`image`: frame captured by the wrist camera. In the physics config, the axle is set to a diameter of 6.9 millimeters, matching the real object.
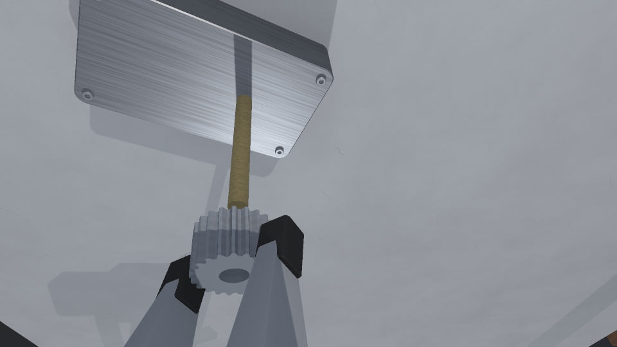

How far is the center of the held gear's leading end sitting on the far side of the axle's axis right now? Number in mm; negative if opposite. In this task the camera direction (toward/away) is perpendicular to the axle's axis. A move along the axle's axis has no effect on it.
1

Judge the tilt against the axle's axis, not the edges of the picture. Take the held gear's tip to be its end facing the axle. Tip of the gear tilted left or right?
Left

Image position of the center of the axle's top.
[237, 207]

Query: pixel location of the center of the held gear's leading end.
[234, 230]

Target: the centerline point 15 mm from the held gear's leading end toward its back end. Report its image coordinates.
[234, 272]

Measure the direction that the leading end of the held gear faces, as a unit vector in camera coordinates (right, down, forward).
[-0.12, -0.74, 0.66]

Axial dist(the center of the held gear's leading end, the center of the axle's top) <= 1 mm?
No

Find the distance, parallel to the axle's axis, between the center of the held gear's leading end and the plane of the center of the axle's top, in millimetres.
9 mm

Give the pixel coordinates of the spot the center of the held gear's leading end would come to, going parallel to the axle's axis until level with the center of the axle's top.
[236, 208]
